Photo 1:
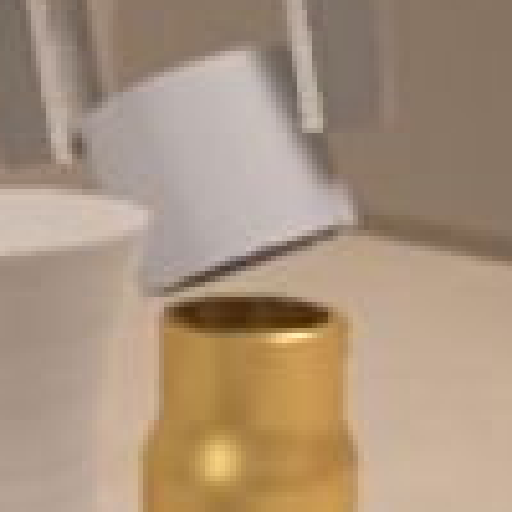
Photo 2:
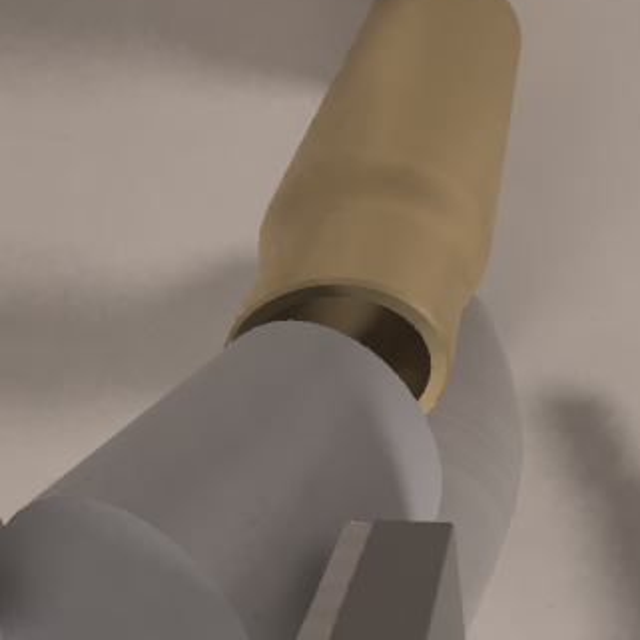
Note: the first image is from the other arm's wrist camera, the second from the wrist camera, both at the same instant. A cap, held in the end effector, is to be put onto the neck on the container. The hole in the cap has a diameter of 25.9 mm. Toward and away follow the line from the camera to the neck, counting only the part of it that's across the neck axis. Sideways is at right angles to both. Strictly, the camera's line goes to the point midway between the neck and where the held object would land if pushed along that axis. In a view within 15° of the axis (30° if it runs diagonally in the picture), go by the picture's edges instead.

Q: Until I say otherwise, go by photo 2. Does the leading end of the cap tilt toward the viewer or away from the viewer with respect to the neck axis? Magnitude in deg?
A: Away, 1°
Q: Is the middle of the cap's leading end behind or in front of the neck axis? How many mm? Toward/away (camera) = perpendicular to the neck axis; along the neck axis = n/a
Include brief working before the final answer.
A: Photo 2: leading end at (324, 443), neck at (338, 368)
Photo 1: leading end at (251, 261), neck at (254, 312)
Let g be the gap along the axis, d the offset away from photo 2's camera, and s the offset to the right in photo 2
s ≈ 1.0 mm
In photo 2 it looks 7.1 mm out along the axis: 0.73 g + 0.68 d = 7.1
In photo 1 it looks 6.5 mm out along the axis: 0.97 g - 0.2 d - 0.12 s = 6.5
Solving: g = 7.4 mm, d = 2.6 mm
Answer: Behind, 2.6 mm
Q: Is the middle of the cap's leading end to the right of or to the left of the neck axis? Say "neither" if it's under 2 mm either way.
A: neither
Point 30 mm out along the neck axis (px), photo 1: (256, 81)
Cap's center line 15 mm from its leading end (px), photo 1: (208, 151)
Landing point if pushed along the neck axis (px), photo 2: (342, 385)
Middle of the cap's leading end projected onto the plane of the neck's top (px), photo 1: (250, 317)
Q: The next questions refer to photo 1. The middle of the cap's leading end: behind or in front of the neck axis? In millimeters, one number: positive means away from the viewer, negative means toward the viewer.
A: -2.6
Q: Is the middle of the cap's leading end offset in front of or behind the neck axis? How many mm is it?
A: In front, 2.6 mm
